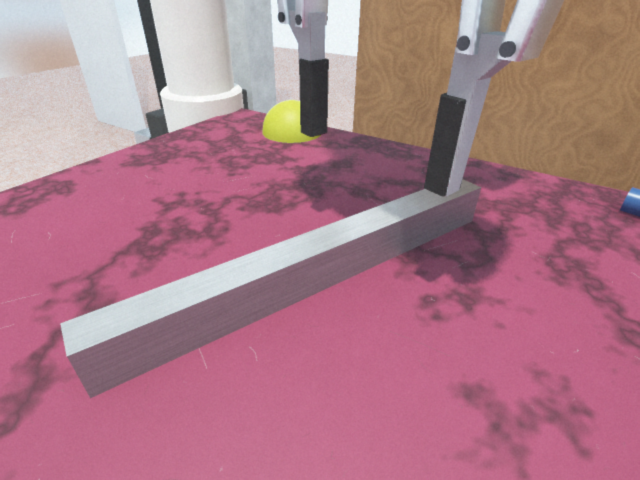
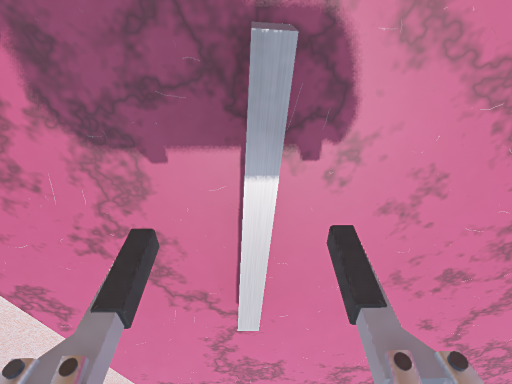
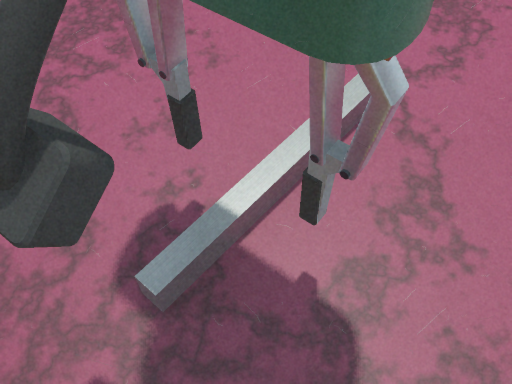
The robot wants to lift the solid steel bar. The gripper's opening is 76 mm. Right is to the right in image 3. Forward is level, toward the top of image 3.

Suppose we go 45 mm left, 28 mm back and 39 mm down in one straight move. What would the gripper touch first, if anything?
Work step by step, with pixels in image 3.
Path of the gripper's tip: (248, 174) to (173, 252)
Height above the table: 55 mm to 17 mm
Nothing is in the way.
Answer: Nothing
